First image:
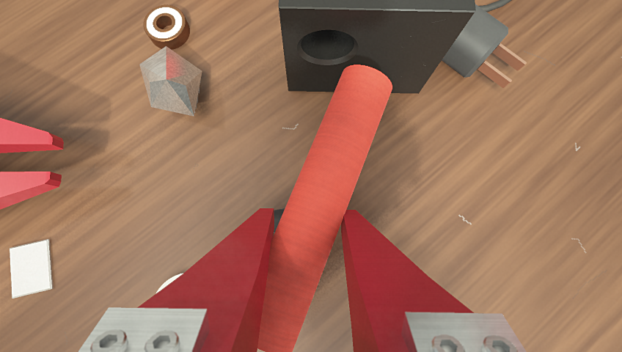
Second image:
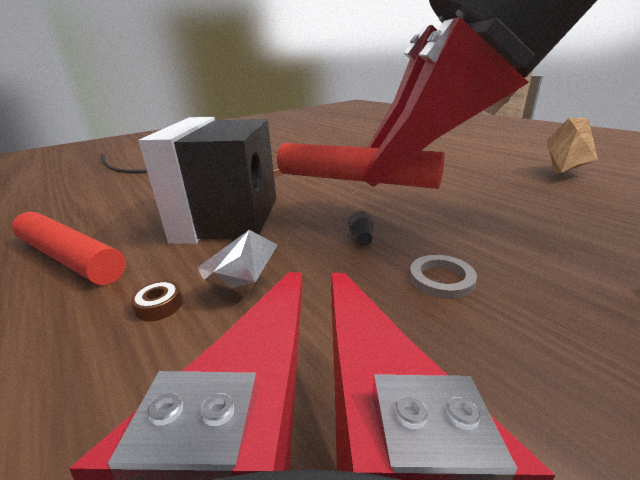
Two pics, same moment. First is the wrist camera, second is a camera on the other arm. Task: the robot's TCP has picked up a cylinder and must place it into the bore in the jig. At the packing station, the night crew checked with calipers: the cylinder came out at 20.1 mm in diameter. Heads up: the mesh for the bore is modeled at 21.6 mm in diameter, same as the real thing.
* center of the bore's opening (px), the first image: (327, 48)
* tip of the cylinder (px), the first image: (366, 81)
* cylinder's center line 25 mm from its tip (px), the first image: (344, 138)
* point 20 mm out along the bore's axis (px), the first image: (327, 94)
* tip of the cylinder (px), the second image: (284, 158)
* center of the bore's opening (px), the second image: (256, 171)
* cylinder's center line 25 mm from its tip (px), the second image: (318, 161)
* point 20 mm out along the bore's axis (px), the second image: (287, 171)
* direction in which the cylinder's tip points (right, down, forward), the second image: [-0.90, -0.16, 0.40]
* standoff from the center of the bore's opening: 0.0162 m
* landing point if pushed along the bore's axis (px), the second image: (260, 159)
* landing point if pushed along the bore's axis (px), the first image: (366, 44)
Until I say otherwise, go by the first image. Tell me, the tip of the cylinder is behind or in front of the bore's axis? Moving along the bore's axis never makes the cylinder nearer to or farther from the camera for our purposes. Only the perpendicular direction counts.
in front
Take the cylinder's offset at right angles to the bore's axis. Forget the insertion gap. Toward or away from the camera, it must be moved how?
Away from the camera
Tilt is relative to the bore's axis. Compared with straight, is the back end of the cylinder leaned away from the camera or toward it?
Toward the camera
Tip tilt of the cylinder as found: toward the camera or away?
As found, the tip is tilted 3.4° away from the camera.
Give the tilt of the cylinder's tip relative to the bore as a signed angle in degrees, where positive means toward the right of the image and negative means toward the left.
+20.7°
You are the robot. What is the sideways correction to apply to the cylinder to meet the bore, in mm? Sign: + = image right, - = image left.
-15.4 mm
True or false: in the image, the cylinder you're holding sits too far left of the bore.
False
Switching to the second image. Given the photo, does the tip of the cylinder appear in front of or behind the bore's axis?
behind
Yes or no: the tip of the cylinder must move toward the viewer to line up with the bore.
yes
